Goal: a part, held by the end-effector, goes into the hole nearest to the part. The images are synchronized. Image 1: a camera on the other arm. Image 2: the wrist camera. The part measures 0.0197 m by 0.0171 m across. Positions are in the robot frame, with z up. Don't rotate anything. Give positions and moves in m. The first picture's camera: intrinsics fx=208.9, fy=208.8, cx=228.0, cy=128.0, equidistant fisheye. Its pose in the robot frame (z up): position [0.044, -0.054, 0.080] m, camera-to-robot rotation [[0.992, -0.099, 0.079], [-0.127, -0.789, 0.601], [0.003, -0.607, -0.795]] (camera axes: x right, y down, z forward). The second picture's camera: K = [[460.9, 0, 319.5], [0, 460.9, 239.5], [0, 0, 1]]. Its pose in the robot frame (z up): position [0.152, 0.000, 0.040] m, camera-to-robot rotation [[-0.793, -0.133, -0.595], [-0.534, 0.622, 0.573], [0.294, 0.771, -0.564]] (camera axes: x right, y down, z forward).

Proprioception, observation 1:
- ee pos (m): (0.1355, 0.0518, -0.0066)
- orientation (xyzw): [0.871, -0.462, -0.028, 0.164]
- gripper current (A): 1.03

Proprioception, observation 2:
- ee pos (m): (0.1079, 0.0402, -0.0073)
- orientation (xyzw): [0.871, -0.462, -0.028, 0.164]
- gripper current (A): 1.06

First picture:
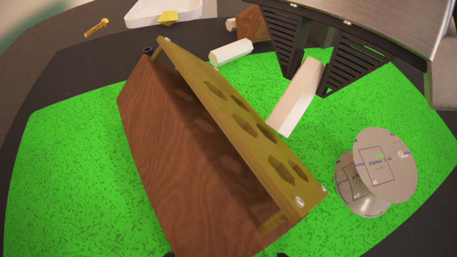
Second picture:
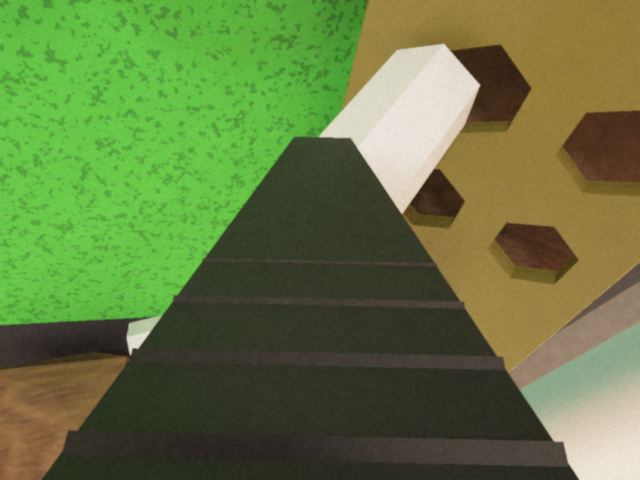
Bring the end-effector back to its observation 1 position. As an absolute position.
(0.1355, 0.0518, -0.0066)
